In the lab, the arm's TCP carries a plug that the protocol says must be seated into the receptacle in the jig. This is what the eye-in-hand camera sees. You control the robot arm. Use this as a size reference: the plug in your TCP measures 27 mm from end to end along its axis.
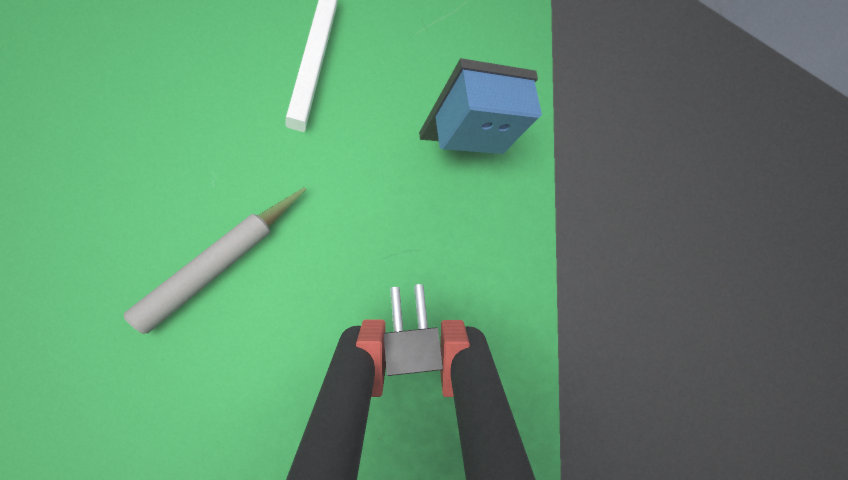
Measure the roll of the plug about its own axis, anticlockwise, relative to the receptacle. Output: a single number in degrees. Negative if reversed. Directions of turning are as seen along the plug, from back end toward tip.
18
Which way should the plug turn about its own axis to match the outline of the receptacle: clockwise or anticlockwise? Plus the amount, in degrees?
18° clockwise
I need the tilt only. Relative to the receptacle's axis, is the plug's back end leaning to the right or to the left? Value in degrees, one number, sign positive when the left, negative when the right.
0
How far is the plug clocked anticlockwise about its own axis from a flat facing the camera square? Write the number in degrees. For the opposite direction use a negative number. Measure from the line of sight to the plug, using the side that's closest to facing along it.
0
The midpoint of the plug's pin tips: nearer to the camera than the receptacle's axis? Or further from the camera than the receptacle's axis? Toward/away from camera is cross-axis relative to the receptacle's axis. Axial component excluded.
Nearer
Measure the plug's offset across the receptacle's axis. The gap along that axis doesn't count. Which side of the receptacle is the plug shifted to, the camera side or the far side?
The camera side, 19.8 mm.
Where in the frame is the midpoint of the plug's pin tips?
(406, 286)
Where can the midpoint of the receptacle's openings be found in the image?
(495, 126)
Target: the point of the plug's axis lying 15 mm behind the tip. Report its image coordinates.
(411, 332)
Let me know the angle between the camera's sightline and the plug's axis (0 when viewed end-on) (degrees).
80
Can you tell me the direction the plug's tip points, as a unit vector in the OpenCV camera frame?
[-0.11, -0.95, 0.28]
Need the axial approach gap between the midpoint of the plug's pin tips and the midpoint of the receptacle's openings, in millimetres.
65.6
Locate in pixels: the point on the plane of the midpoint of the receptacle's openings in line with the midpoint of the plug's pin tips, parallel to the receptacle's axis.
(390, 116)
